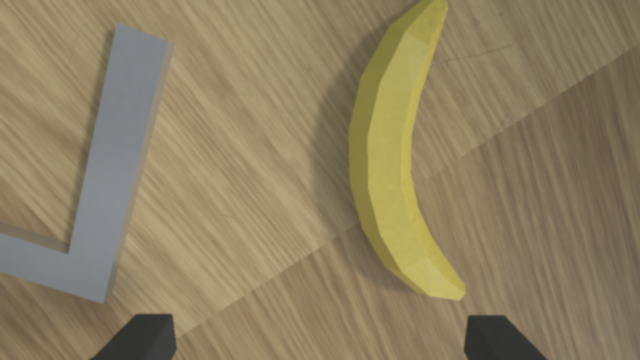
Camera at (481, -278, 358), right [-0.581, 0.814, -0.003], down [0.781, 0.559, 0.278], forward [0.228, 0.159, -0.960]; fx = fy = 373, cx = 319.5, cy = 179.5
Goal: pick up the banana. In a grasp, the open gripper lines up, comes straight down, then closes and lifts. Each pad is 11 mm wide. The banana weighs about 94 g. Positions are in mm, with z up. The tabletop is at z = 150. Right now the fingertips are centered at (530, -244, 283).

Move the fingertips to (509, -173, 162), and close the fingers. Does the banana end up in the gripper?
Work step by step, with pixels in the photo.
Open fingertips: (383, 225) and (504, 225)
Their height above the table: 12 mm
Way in: a finger hits the banana at (378, 228).
Answer: No.

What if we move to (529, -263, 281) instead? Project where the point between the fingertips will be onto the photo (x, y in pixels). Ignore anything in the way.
(256, 282)

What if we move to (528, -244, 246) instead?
(323, 255)
